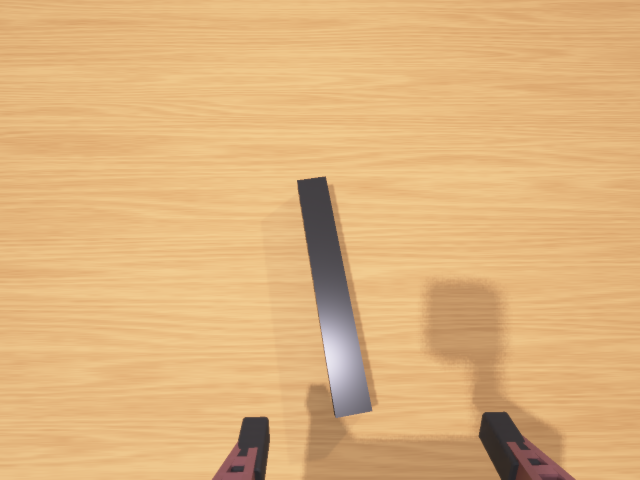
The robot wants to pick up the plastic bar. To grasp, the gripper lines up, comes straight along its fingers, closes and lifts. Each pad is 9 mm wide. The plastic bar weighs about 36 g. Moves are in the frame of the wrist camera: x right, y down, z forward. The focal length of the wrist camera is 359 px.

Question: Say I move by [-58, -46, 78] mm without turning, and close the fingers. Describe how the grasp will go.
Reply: A finger hits the plastic bar on the way in.

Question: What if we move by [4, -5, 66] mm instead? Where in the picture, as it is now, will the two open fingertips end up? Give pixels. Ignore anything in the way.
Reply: [293, 357] and [433, 354]

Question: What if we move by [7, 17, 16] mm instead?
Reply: [291, 450] and [478, 445]

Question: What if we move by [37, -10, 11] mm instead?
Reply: [367, 387] and [560, 384]
